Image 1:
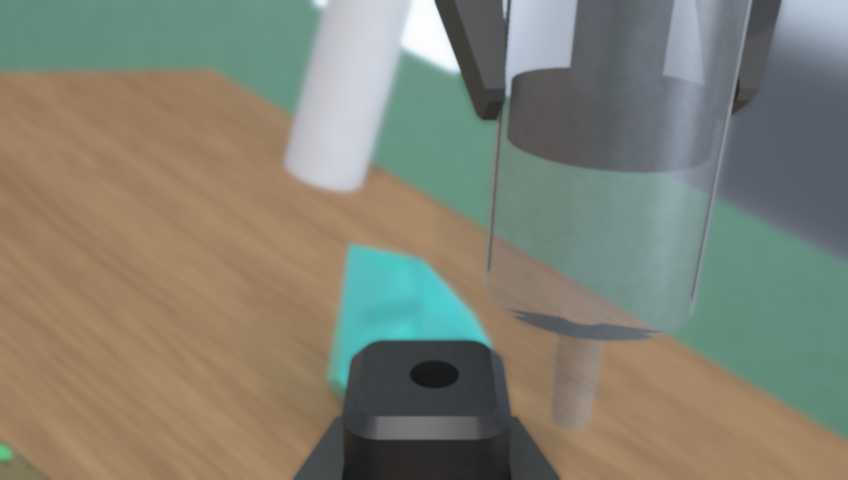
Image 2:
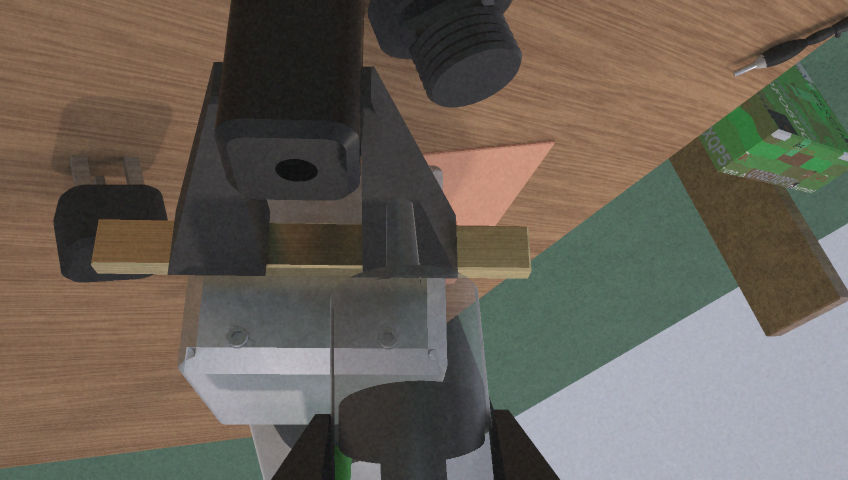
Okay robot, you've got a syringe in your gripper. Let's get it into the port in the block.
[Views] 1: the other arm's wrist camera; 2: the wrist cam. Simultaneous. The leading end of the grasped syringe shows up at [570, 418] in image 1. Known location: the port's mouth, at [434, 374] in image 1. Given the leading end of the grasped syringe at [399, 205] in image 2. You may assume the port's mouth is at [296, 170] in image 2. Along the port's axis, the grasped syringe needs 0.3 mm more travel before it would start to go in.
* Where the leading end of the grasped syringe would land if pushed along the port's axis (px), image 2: [399, 204]
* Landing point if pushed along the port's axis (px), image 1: [569, 420]
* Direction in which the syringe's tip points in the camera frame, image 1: [-0.04, 0.92, 0.38]

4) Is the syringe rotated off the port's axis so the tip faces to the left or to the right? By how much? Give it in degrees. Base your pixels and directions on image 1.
Left, 2 degrees

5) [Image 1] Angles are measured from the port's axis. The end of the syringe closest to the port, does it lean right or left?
It leans left.

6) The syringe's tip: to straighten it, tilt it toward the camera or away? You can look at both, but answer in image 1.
Away, by 3°.

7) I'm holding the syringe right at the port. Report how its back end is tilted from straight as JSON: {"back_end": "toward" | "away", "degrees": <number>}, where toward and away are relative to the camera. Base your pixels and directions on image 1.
{"back_end": "away", "degrees": 3}
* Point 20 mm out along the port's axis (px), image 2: [288, 285]

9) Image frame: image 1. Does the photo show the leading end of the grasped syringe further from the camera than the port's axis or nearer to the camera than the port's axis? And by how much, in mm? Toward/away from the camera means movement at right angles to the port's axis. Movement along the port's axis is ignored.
Nearer, 8.3 mm

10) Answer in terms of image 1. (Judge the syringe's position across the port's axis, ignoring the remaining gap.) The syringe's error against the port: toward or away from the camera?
Toward
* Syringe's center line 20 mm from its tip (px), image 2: [405, 312]
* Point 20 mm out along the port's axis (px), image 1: [435, 239]
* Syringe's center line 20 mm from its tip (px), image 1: [589, 272]
